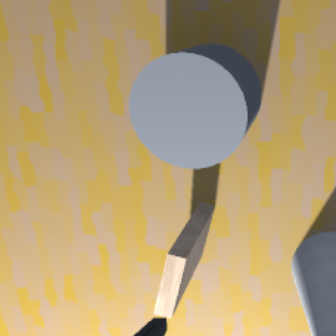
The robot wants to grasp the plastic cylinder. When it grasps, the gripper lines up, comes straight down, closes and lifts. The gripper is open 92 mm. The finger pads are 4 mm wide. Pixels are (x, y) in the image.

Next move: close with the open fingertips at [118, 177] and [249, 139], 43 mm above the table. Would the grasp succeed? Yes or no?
No
